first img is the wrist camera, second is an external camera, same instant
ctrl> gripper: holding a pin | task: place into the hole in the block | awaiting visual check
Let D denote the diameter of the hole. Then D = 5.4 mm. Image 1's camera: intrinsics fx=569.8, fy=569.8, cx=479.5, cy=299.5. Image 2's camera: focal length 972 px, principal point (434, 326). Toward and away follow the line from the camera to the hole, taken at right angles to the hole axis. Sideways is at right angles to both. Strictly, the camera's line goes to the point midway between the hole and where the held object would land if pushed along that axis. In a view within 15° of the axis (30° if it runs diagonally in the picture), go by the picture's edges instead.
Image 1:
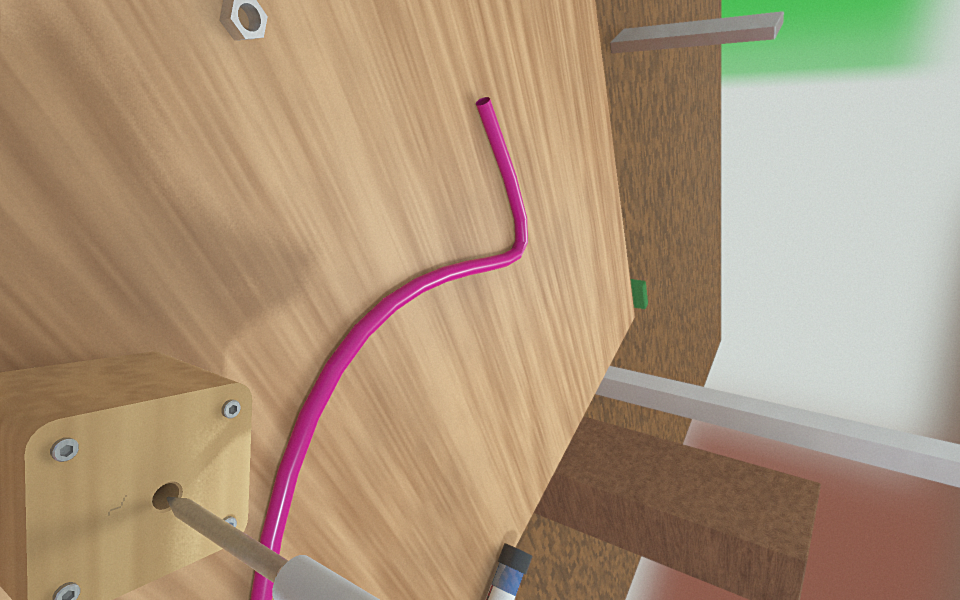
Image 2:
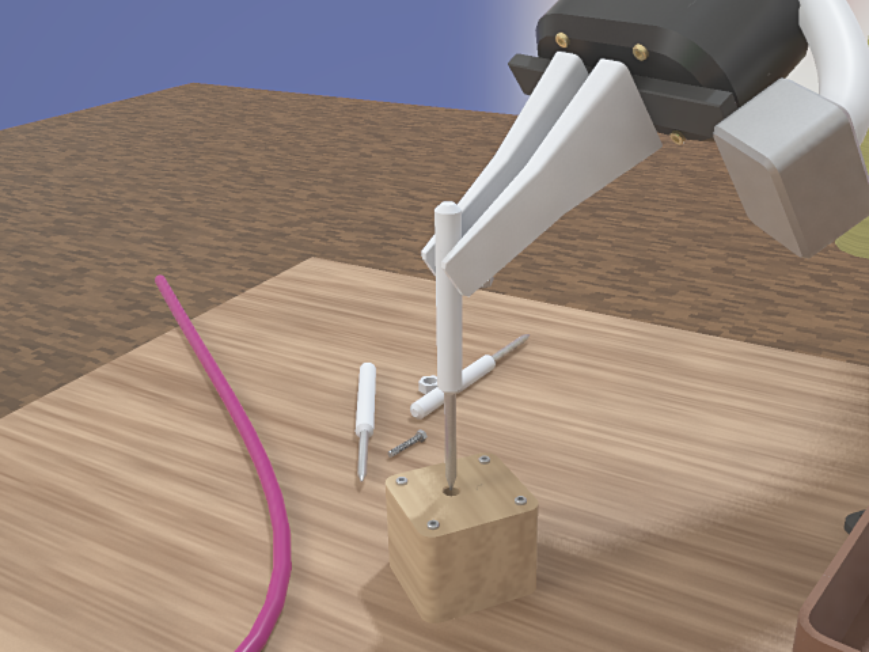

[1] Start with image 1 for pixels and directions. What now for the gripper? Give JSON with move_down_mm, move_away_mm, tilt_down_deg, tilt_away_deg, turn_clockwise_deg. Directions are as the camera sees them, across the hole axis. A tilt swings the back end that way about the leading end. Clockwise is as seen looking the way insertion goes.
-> {"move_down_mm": -0.1, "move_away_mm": -0.1, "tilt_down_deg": 0, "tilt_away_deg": 0, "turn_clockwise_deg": 0}

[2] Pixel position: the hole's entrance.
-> (167, 497)

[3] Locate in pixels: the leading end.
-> (167, 498)

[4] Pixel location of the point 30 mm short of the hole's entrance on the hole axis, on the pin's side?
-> (259, 555)

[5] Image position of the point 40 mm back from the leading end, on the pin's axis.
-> (296, 581)

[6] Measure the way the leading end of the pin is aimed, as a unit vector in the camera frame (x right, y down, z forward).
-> [-0.82, -0.15, 0.55]

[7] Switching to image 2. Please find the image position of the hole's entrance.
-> (451, 490)

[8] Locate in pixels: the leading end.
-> (451, 490)

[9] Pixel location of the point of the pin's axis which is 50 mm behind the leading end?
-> (449, 355)

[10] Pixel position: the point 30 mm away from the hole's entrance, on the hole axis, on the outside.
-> (450, 412)

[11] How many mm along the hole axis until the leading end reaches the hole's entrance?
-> 0.2 mm

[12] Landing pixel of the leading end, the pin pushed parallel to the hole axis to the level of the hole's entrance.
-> (451, 490)

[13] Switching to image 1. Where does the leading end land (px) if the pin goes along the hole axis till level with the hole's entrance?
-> (167, 497)
